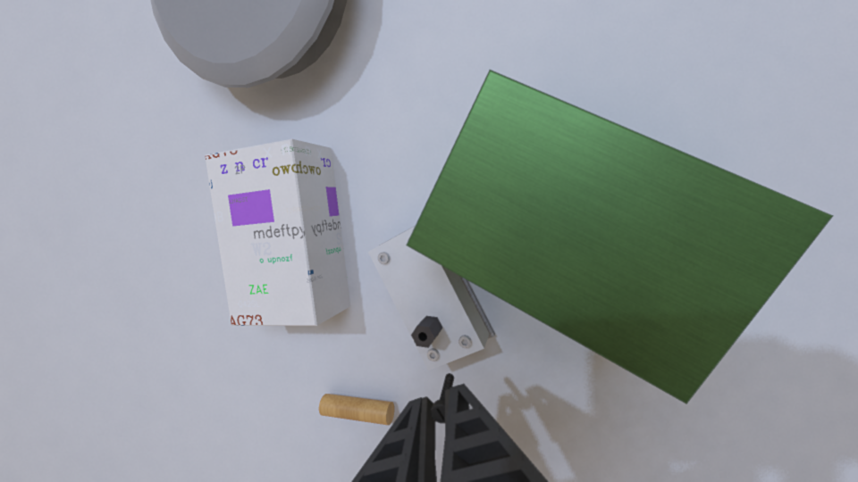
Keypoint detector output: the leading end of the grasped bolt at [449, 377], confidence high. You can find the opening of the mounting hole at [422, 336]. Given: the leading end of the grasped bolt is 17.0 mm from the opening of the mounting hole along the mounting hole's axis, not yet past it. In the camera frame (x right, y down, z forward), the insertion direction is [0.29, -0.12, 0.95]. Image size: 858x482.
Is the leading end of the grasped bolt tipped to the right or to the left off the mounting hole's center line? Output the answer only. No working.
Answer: Left
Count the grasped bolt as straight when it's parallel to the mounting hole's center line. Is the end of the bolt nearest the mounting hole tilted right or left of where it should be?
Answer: left
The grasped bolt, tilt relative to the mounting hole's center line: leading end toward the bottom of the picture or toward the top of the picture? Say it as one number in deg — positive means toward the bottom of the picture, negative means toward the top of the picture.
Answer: -2
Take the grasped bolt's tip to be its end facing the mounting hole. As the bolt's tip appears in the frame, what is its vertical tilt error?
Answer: Tip tilted up
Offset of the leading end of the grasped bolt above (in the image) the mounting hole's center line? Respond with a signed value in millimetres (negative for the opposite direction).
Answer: -5.4
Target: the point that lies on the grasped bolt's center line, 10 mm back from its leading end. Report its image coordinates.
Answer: [445, 394]
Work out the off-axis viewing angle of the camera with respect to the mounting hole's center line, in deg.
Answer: 28
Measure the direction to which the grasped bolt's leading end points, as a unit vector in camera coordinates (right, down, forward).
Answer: [0.18, -0.15, 0.97]
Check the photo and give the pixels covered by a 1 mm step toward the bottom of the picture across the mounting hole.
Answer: 2.6
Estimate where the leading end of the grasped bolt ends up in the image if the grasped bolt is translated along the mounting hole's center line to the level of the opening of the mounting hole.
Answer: [460, 355]
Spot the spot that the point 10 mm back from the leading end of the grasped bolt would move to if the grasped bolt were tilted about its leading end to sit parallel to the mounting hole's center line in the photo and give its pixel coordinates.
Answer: [441, 393]
